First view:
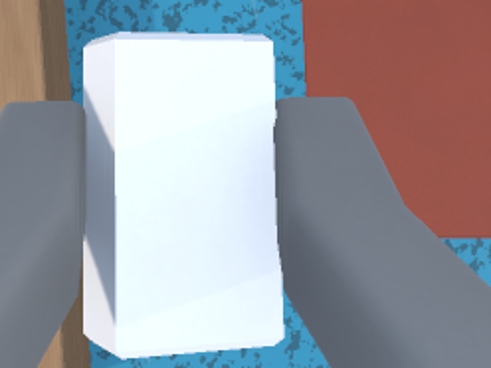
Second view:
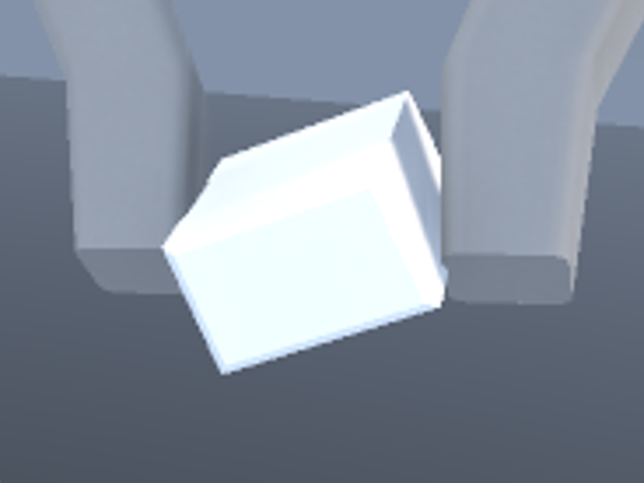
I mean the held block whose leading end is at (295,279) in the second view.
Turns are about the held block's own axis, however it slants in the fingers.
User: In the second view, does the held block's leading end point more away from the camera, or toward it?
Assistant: Toward
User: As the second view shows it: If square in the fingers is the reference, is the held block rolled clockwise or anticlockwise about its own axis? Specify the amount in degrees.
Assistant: Anticlockwise, 20.9°
